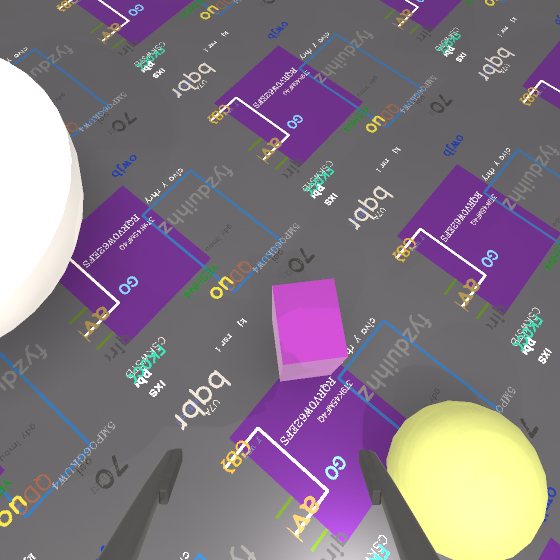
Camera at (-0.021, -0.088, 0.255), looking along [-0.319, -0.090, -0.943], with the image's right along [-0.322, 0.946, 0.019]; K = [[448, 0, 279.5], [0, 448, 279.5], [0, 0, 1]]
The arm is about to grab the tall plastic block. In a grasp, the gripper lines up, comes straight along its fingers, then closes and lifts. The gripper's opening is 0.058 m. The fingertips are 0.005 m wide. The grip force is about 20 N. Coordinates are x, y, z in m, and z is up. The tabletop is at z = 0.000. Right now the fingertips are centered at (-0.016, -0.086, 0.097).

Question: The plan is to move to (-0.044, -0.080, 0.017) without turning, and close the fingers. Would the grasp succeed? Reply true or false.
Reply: false
